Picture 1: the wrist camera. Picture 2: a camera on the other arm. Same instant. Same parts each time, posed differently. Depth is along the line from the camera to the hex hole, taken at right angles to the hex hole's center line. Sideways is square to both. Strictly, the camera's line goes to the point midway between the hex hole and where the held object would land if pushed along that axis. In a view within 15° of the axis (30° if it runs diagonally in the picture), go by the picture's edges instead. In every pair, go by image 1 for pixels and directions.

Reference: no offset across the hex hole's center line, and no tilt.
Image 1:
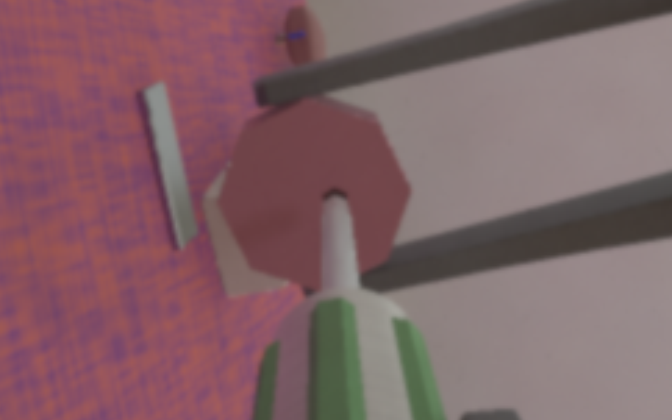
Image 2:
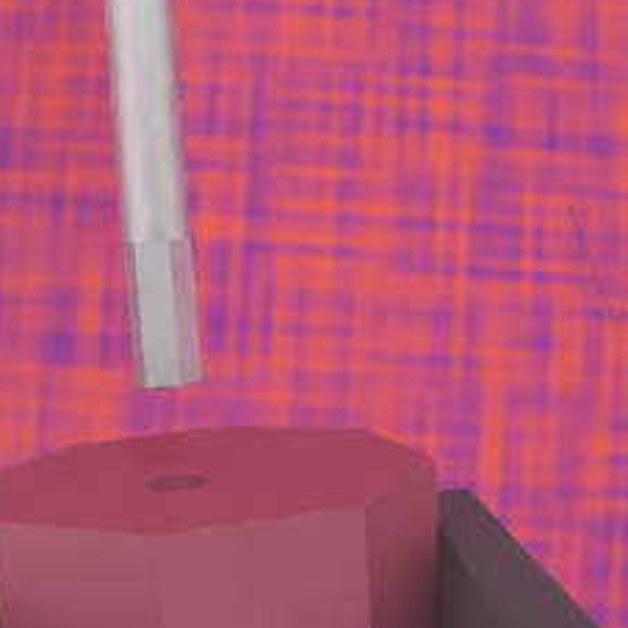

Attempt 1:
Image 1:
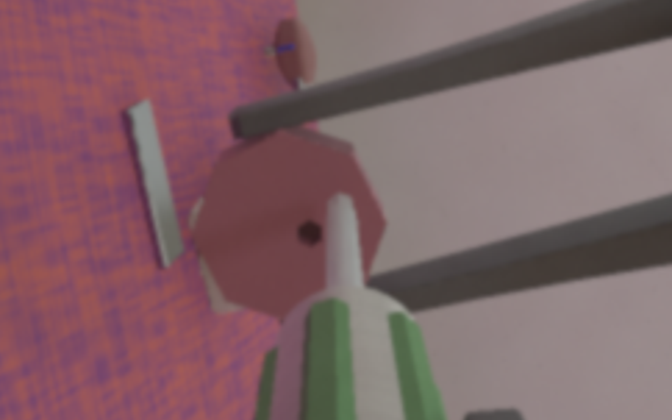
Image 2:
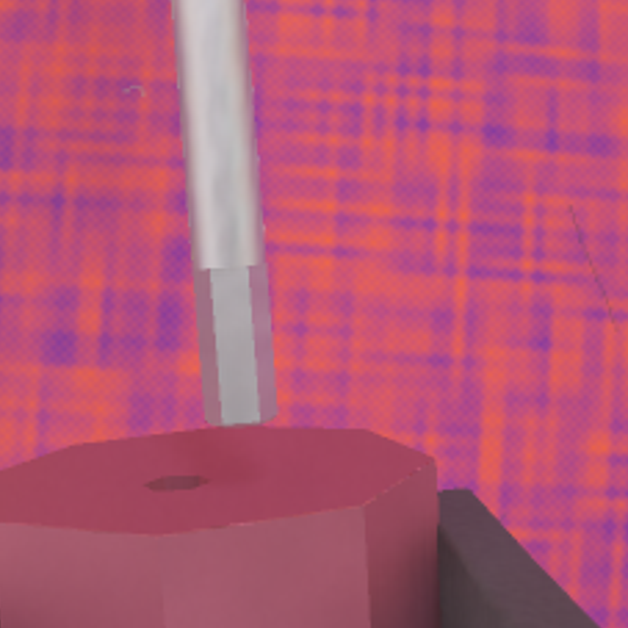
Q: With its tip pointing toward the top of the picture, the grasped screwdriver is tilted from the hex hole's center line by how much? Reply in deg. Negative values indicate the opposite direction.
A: 0.2

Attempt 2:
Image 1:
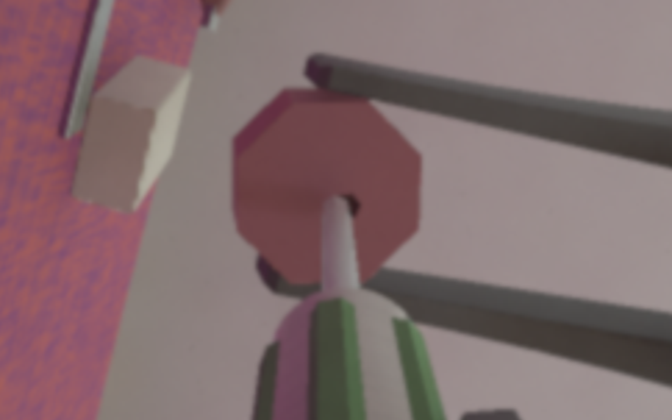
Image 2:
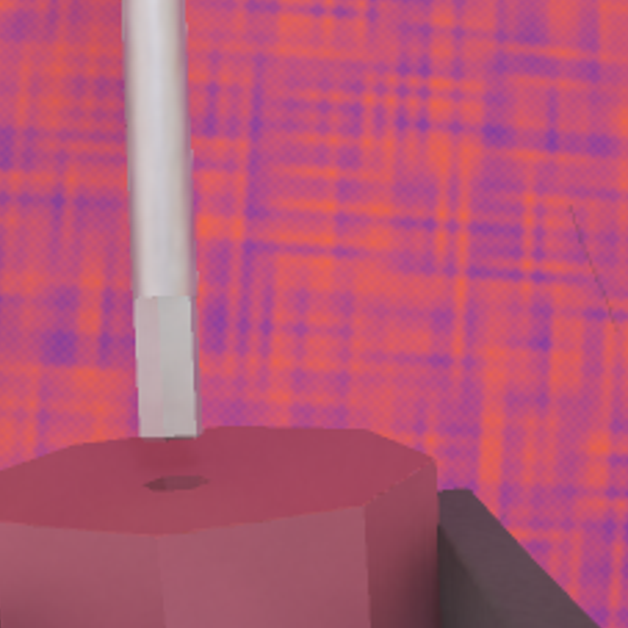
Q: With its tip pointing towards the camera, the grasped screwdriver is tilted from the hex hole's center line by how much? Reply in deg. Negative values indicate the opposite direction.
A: -6.7

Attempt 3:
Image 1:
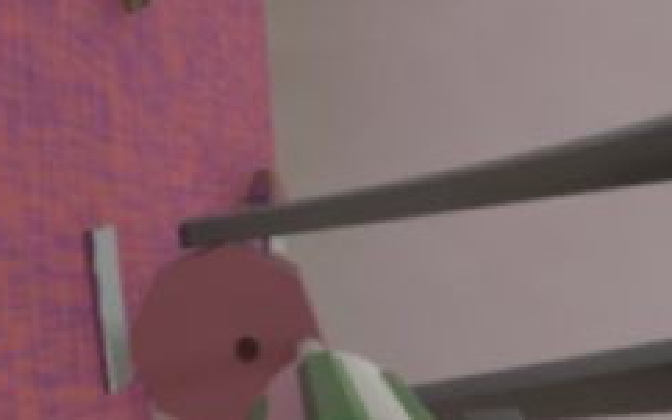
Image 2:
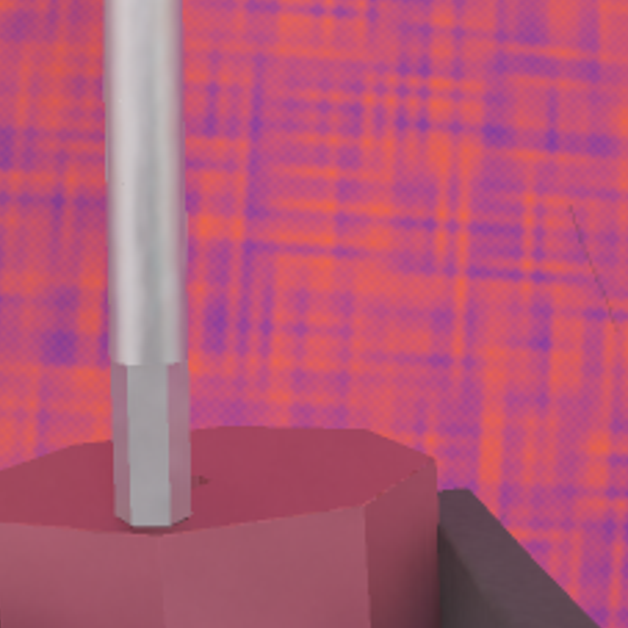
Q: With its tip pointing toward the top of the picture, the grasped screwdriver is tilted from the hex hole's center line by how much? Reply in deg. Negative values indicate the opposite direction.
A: -3.8
